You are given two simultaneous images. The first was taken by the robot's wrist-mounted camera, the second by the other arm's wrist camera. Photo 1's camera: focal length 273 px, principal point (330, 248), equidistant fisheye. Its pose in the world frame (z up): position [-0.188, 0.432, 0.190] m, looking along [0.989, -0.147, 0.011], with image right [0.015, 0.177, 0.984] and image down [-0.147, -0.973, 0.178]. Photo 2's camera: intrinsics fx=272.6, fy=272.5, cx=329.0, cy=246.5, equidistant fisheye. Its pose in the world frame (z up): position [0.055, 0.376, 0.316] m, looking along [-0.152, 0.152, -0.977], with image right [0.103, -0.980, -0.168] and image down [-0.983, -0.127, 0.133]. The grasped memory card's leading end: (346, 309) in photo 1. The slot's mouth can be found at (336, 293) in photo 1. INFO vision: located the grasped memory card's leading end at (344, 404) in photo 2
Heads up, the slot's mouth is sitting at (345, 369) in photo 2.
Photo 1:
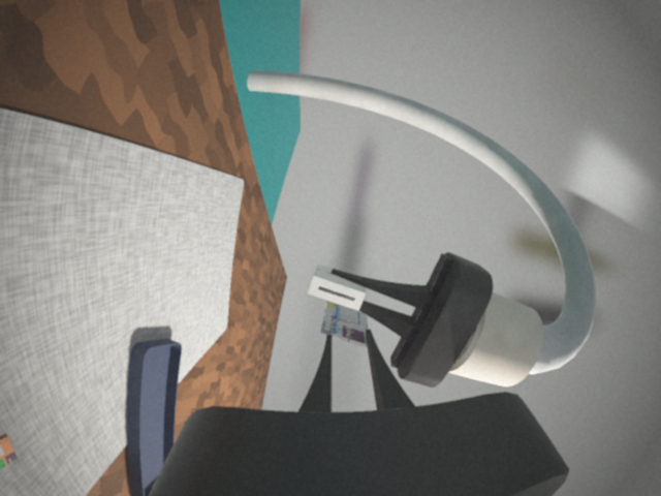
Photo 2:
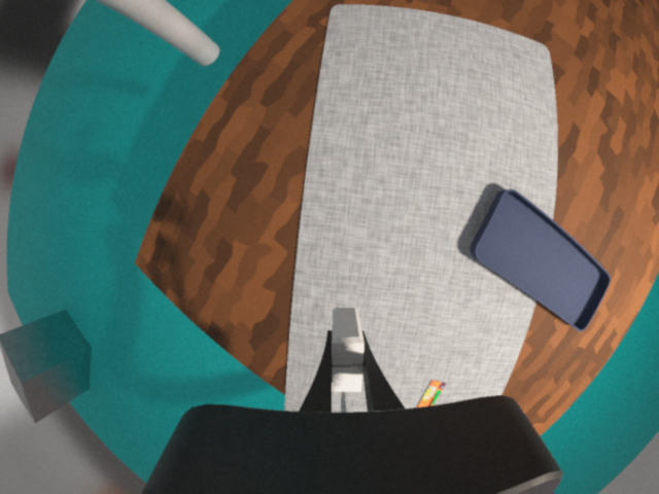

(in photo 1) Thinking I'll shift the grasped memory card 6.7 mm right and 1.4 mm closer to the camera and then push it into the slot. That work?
Not yet. That move goes the wrong way. Move the grasped memory card 6.7 mm left and 1.4 mm closer to the camera. Then push it straight in.
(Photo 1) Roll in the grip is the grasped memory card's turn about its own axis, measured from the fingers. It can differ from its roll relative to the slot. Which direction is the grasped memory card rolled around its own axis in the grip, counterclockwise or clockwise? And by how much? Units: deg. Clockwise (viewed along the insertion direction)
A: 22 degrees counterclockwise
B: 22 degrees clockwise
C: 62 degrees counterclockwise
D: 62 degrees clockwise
B
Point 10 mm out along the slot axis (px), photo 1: (335, 300)
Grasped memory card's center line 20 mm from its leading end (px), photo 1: (345, 326)
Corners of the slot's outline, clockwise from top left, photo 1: (318, 285), (355, 297), (354, 301), (317, 289)
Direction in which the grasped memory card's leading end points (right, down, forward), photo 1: [0.07, -0.24, 0.97]
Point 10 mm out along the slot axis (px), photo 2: (345, 384)
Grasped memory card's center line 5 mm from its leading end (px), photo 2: (344, 411)
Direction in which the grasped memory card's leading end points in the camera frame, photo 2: [0.00, -0.98, -0.17]
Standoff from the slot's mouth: 17.8 mm
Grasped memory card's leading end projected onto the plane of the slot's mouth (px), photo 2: (345, 377)
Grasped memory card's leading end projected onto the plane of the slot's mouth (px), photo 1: (346, 296)
